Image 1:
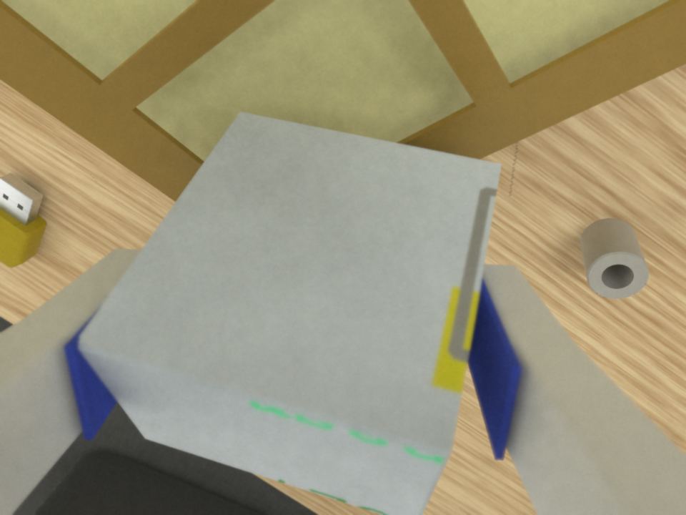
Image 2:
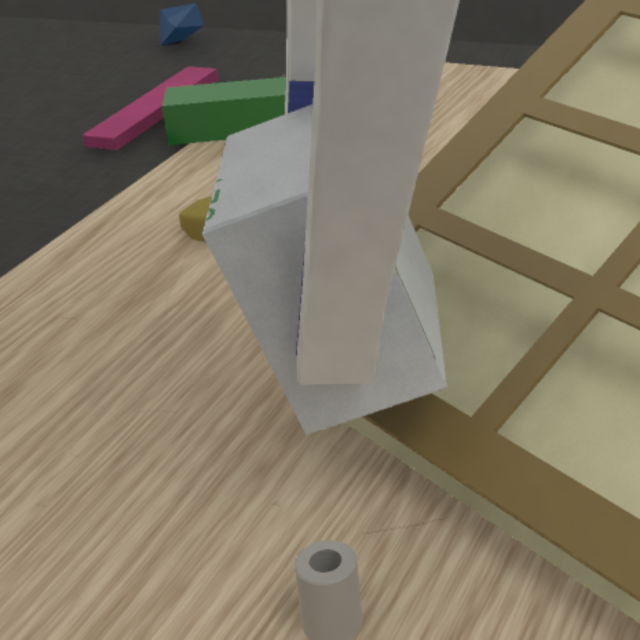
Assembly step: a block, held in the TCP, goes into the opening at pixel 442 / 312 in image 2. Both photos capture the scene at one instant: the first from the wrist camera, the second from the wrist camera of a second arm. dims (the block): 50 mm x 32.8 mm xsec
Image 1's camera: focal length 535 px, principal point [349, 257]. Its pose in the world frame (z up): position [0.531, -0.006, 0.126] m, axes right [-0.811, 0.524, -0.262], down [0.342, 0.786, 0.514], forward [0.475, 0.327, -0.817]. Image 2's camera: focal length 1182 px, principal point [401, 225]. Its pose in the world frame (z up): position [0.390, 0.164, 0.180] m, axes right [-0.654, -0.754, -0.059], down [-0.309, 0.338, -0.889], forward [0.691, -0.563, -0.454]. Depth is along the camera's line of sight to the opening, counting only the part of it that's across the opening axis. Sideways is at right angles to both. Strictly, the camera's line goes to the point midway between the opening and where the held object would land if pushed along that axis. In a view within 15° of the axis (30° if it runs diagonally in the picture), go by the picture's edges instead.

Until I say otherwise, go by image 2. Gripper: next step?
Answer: Swing the block's tail end 7° to the left and 15° toward the viewer, pivoting on its leading end. Turn it 36° anticlockwise, as seen from its tail end. Move the block 18.6 mm to the right and 7.6 mm away from the viewer. Then guide it straight in.

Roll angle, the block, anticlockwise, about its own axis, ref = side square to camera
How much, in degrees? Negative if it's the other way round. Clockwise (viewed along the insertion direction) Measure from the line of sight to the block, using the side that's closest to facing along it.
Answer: -13
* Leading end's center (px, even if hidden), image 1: [362, 198]
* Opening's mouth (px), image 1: [302, 108]
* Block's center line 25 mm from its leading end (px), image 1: [325, 291]
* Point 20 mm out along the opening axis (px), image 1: [295, 182]
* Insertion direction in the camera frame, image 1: [0.01, -0.80, 0.60]
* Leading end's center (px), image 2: [375, 350]
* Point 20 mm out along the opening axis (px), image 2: [412, 260]
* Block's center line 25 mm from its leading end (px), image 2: [335, 264]
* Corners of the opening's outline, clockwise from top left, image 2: [418, 224], [574, 296], [471, 416], [321, 326]
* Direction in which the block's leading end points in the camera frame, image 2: [0.36, 0.83, 0.43]
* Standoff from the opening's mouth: 8.7 mm
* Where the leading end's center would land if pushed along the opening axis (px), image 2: [389, 372]
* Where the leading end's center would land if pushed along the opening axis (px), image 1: [362, 168]

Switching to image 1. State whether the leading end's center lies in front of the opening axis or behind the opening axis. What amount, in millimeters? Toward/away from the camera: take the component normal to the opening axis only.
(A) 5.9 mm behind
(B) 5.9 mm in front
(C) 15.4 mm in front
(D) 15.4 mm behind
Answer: D

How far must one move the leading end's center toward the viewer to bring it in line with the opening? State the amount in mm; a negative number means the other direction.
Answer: +15.4
